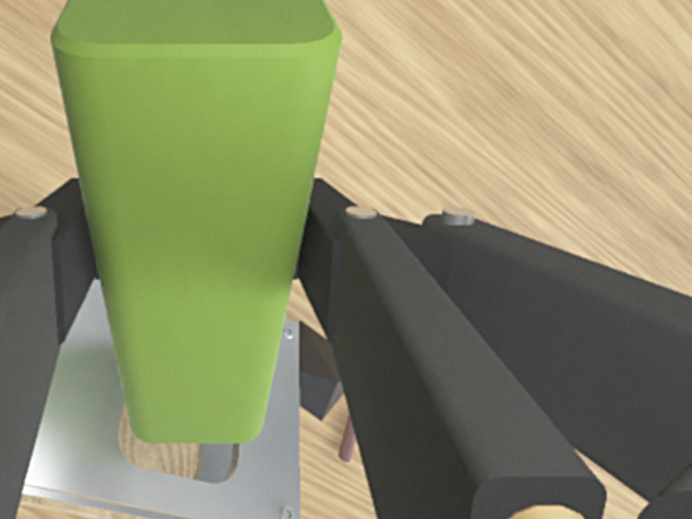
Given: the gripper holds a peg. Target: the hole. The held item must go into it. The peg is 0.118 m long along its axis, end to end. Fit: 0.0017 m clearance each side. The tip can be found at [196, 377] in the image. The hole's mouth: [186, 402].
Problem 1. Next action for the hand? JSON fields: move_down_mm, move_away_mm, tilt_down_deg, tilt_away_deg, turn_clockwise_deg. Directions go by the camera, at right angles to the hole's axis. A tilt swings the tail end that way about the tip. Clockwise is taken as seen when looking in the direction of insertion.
{"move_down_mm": 5.1, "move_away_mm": 3.3, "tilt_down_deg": 23, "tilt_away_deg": 15, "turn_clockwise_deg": 5}
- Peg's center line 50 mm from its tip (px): [196, 273]
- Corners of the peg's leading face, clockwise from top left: [142, 324], [250, 324], [261, 440], [131, 440]
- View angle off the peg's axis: 26 degrees
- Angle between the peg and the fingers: 63 degrees
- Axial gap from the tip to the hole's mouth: 21 mm
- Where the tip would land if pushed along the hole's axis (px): [171, 392]
